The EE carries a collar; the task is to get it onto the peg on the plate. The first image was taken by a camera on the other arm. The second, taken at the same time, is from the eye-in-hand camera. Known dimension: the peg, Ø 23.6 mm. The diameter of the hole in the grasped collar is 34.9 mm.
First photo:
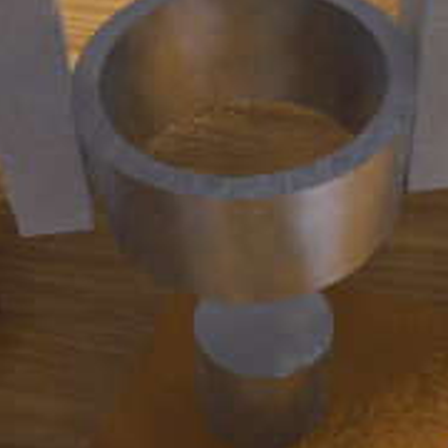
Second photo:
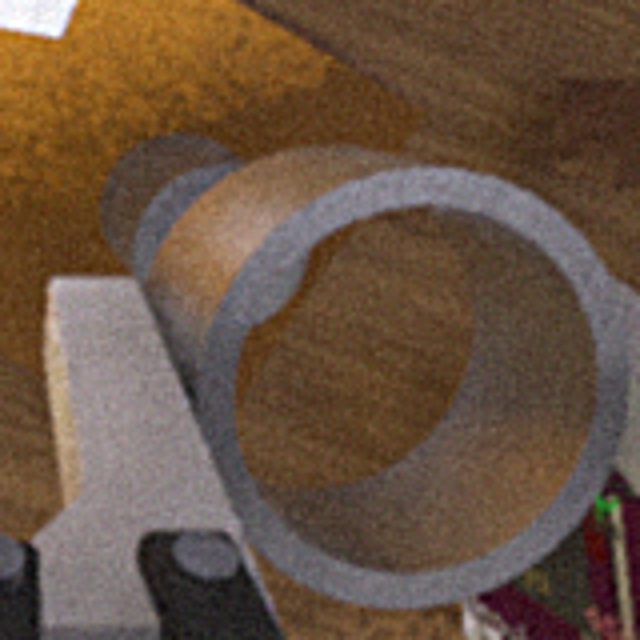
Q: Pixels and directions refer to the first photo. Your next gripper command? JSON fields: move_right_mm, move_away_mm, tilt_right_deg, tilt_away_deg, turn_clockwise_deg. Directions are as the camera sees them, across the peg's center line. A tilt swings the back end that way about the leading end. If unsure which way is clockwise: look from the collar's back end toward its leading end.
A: {"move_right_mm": 2.2, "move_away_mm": -0.4, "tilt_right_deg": 3, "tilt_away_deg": 6, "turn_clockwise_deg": 0}
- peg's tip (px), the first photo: (263, 320)
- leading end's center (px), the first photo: (251, 183)
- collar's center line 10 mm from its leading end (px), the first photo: (247, 129)
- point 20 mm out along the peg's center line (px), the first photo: (265, 234)
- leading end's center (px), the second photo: (320, 334)
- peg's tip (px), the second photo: (220, 250)
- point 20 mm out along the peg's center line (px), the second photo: (271, 298)
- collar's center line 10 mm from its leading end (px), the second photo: (366, 361)
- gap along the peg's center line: 29.5 mm
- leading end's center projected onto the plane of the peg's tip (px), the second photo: (235, 255)
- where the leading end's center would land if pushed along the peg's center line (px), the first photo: (250, 318)
